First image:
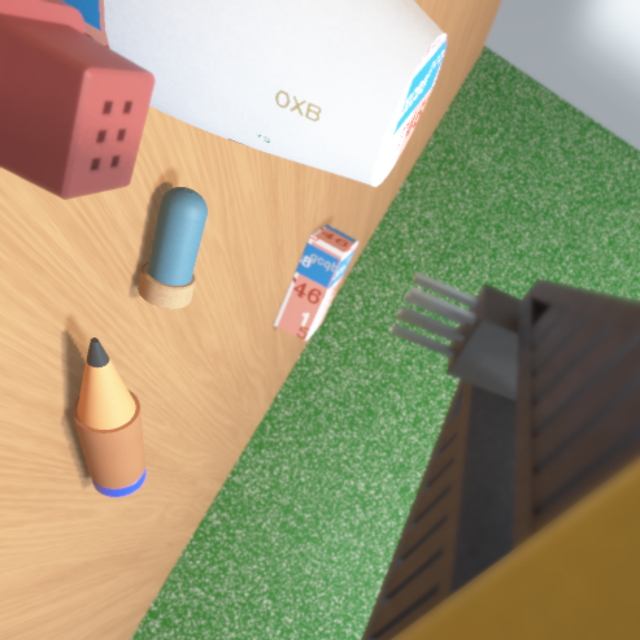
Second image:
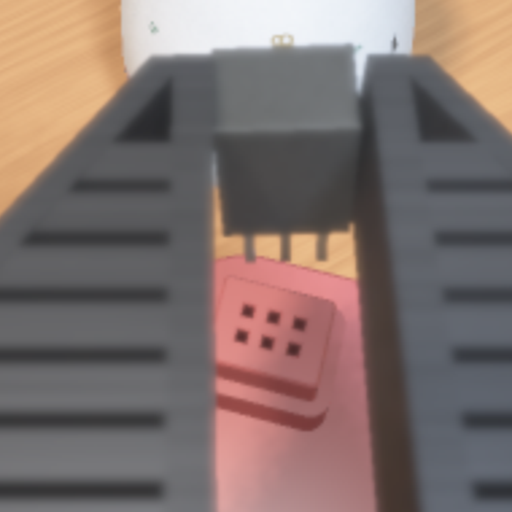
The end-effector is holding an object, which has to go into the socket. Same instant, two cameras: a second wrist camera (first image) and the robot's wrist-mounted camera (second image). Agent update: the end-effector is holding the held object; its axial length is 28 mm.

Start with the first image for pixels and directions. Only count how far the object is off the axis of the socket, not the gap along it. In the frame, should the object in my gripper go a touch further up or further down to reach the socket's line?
up

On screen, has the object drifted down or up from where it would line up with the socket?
Down

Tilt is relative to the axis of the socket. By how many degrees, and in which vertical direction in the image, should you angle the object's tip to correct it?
5.7° up

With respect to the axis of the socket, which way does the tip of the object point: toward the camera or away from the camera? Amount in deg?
Toward, 5.7 deg

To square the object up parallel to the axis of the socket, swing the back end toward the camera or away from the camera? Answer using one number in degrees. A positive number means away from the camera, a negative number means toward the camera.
-5.7

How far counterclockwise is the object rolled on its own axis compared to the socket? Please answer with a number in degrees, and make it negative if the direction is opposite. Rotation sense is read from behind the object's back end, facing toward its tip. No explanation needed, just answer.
15.4
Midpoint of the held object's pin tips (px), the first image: (403, 303)
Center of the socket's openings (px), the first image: (113, 136)
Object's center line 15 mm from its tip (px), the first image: (501, 344)
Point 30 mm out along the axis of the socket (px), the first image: (345, 262)
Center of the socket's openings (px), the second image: (270, 329)
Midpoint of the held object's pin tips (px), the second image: (285, 241)
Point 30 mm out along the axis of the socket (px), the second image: (273, 263)
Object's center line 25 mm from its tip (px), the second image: (284, 105)
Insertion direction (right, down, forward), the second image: [0.05, 0.42, 0.91]
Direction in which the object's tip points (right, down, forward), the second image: [0.07, 0.54, 0.84]
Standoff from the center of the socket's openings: 39.1 mm
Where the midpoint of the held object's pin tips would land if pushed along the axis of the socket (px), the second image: (278, 332)
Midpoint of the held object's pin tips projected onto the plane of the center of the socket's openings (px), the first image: (110, 145)
